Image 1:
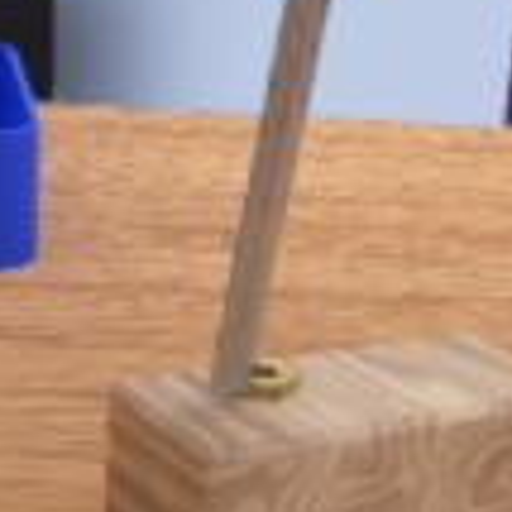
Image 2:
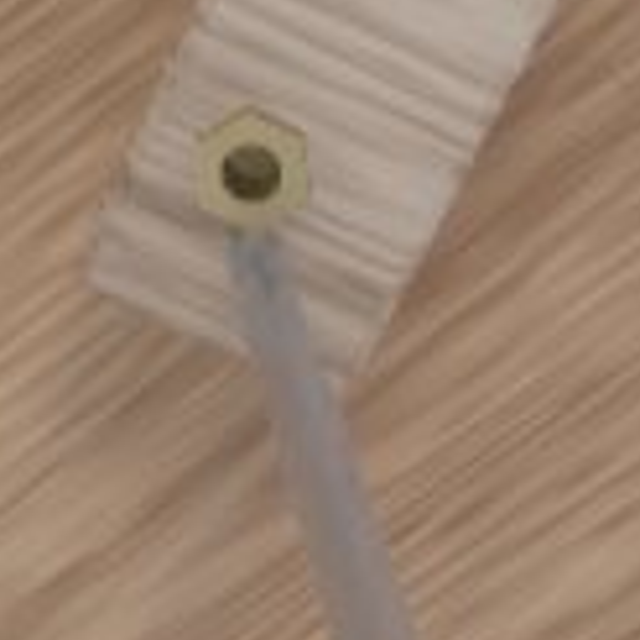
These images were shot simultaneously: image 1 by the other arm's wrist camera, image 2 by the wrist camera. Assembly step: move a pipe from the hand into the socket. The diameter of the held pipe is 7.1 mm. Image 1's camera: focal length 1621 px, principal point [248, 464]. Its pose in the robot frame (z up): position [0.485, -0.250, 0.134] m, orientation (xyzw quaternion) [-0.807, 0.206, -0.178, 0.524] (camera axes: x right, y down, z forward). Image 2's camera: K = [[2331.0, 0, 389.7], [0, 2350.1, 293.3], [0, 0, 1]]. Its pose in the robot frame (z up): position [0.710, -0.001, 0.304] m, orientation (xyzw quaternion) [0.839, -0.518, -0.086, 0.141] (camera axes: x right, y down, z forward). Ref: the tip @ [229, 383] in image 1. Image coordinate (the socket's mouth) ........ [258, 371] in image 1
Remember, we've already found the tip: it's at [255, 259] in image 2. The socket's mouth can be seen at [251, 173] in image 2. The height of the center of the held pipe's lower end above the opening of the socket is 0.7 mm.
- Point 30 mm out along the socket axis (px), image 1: [271, 206]
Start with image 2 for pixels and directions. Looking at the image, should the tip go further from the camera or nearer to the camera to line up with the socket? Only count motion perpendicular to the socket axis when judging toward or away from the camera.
Nearer
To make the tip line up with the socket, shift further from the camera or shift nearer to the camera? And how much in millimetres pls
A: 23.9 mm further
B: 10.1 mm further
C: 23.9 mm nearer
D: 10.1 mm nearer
D
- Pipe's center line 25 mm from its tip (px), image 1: [256, 250]
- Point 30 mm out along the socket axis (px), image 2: [236, 251]
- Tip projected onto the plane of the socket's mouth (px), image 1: [228, 386]
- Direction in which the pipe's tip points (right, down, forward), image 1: [-0.19, 0.86, 0.48]
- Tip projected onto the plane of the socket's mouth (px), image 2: [255, 257]
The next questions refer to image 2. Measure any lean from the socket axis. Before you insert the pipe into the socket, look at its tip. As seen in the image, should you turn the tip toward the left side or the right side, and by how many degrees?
The right side, 9.3 degrees
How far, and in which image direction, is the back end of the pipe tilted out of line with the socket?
9.3° to the right
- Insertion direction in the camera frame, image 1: [-0.07, 0.92, 0.39]
